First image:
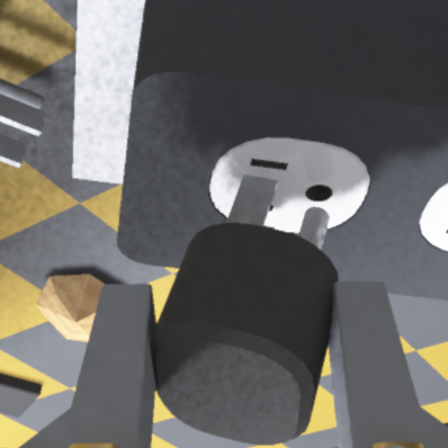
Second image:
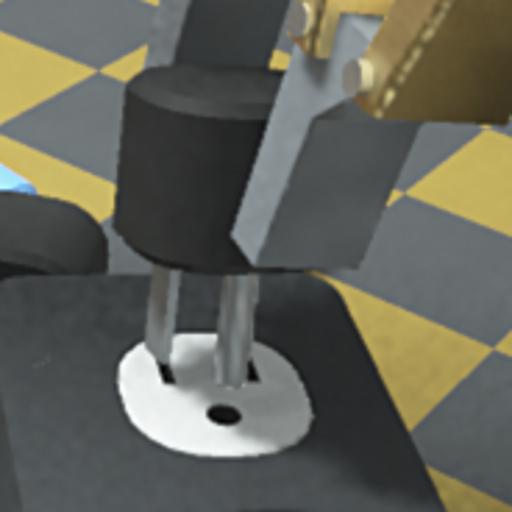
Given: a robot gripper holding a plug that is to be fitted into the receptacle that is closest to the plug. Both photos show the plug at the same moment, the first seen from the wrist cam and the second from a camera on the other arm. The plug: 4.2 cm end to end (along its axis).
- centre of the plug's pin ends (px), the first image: [286, 207]
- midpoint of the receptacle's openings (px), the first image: [288, 189]
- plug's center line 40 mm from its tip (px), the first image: [230, 384]
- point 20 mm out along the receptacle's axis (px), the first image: [290, 277]
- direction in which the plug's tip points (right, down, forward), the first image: [0.28, -0.72, 0.63]
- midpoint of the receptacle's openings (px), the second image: [214, 390]
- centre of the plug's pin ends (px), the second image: [211, 368]
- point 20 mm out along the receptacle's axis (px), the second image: [230, 274]
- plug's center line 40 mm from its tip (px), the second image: [241, 98]
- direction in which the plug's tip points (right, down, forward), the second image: [-0.09, 0.97, 0.24]
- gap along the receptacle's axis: 3.8 mm
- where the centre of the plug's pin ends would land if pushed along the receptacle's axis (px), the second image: [208, 389]
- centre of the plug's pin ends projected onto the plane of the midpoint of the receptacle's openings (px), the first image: [286, 192]
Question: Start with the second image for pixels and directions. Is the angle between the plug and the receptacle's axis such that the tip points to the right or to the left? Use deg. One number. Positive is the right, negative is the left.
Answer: +1
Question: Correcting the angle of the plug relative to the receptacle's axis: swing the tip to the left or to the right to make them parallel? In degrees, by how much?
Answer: left, 1°
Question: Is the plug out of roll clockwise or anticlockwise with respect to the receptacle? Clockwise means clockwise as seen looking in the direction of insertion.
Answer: anticlockwise
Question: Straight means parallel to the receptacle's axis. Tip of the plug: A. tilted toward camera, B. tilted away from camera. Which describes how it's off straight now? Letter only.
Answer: A
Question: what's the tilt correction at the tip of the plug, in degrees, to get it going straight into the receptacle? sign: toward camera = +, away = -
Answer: -15°
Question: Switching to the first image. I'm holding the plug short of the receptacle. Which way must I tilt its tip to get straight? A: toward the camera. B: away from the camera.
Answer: A
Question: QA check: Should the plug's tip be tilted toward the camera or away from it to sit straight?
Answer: The tip should be tilted 6° toward the camera.
